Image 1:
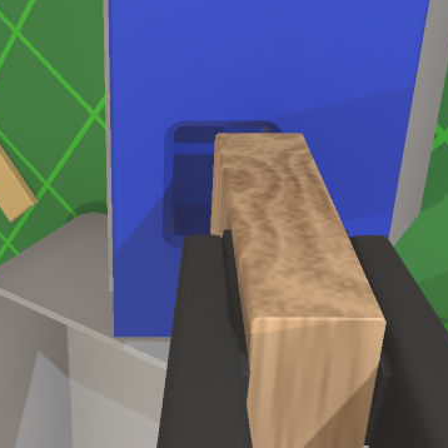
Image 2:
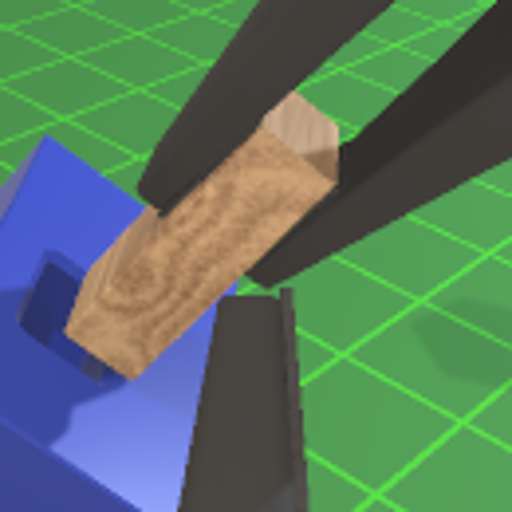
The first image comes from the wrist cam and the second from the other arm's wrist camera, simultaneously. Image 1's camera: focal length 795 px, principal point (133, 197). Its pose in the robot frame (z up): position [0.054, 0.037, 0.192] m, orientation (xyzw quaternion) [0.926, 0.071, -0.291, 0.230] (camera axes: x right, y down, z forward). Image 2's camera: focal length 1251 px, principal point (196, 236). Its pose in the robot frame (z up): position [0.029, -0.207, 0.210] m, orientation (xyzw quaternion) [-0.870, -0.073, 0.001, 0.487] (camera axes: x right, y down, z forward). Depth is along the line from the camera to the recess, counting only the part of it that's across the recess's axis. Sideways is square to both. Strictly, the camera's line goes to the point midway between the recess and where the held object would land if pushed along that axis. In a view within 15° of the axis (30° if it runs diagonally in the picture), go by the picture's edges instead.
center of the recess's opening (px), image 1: (221, 187)
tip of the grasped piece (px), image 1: (255, 185)
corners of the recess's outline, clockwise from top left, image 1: (174, 129), (274, 130), (264, 241), (171, 240)
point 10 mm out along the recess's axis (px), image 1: (226, 214)
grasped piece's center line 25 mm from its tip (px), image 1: (276, 261)
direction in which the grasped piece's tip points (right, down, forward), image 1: [0.01, -0.47, 0.88]
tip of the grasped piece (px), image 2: (109, 325)
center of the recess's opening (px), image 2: (77, 314)
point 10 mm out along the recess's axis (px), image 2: (110, 280)
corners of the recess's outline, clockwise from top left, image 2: (52, 253), (126, 306), (104, 379), (22, 323)
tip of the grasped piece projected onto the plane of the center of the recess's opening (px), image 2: (105, 329)
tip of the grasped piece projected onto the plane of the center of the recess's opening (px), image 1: (254, 182)
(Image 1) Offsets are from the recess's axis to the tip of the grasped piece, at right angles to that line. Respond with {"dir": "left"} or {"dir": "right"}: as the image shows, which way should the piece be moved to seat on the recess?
{"dir": "left"}
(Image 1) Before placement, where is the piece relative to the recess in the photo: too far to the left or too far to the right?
It's too far to the right.
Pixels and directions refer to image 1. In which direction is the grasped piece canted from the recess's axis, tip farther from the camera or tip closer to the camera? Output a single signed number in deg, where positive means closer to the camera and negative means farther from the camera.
0
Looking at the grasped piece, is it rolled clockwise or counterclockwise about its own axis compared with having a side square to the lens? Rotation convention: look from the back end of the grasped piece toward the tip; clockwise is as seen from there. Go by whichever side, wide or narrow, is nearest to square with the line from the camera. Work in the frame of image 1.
clockwise
